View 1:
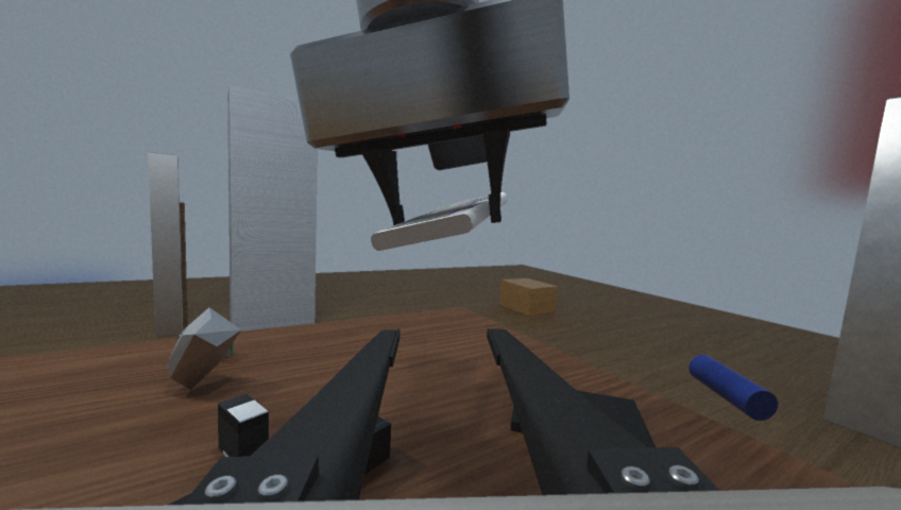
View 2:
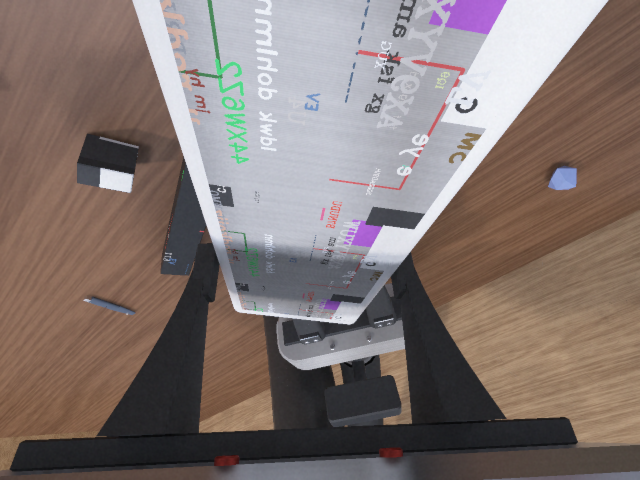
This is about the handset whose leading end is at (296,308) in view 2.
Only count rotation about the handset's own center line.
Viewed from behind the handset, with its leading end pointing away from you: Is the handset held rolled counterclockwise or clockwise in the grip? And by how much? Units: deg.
6.3° clockwise
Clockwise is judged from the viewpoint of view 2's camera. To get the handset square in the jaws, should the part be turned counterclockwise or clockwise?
Counterclockwise
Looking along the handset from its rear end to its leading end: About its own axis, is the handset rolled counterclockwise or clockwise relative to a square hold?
Clockwise
